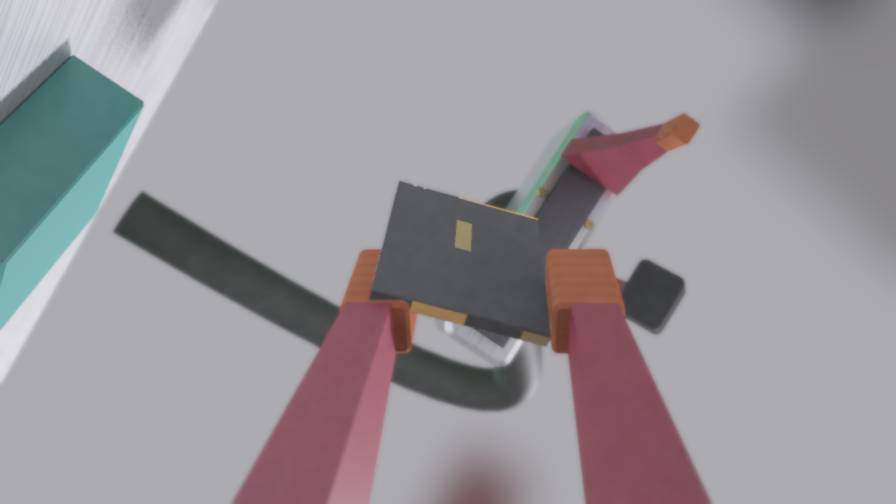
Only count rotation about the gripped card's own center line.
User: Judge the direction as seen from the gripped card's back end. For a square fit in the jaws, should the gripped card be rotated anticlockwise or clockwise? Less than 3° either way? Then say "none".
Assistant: anticlockwise
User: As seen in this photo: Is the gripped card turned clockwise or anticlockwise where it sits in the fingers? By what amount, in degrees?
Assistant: 18° clockwise
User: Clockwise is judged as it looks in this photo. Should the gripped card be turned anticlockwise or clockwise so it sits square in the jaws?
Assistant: anticlockwise
